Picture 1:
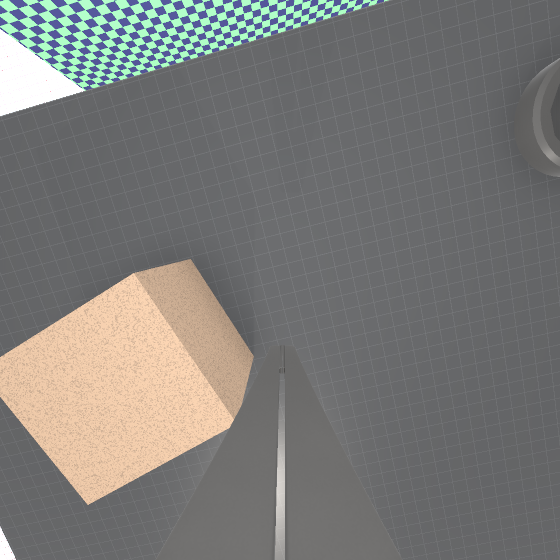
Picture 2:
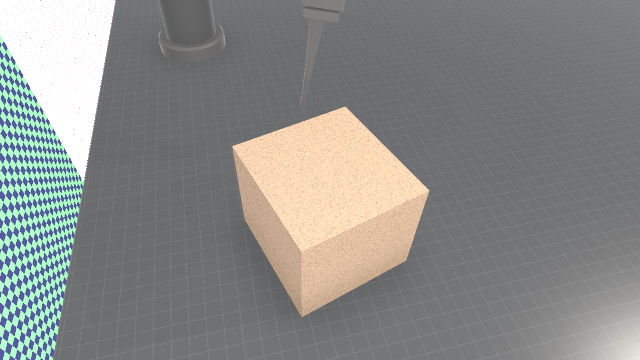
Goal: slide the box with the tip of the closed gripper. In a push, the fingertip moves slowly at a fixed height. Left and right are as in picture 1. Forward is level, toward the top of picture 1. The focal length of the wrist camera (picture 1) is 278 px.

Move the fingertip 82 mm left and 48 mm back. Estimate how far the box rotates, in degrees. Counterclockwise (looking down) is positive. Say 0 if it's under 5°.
-31

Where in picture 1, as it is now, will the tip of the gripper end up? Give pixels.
[161, 414]

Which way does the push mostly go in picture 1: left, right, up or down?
left

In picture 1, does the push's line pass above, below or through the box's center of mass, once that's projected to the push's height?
Below it

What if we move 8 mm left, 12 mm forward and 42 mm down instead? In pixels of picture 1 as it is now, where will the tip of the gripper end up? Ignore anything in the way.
[273, 311]

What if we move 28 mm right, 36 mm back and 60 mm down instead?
[315, 359]

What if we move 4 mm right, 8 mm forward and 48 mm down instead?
[288, 314]

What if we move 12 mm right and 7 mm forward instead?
[301, 337]

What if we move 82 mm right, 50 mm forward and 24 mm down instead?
[400, 266]

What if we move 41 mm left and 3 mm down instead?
[220, 345]

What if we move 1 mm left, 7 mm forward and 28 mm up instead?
[280, 355]
